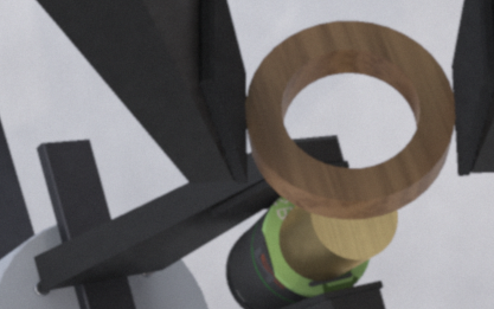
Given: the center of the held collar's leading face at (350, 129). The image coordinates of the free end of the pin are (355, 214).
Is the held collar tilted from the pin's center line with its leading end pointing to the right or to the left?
right
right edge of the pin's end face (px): (398, 217)
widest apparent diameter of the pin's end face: 92 px
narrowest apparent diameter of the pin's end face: 85 px
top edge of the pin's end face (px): (355, 169)
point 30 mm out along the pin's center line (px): (405, 178)
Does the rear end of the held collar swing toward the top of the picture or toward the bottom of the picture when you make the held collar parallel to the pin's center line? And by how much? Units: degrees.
13.9 degrees down
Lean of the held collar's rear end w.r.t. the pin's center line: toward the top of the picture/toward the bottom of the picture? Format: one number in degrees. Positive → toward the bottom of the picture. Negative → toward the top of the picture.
-13.9
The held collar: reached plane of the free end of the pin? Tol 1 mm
no
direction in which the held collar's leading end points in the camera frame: [-0.04, 0.35, 0.93]
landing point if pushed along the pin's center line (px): (271, 208)
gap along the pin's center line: 54 mm
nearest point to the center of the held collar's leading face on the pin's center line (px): (457, 140)
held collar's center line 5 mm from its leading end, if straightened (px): (360, 119)
